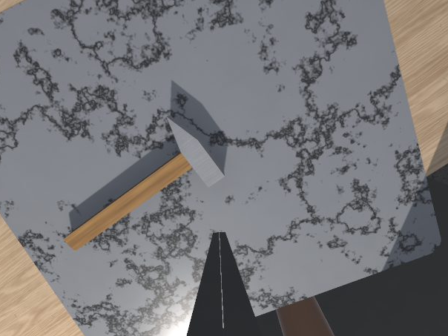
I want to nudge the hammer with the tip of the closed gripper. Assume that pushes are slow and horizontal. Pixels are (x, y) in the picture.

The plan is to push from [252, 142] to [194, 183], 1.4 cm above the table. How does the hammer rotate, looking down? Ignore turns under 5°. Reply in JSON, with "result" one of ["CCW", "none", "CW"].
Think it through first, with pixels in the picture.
In the picture, it goes mostly left.
The center of mass is at [189, 160].
The push's line passes below the center of mass.
Pushing left, below the center of mass, turns it clockwise.
Answer: {"result": "CW"}
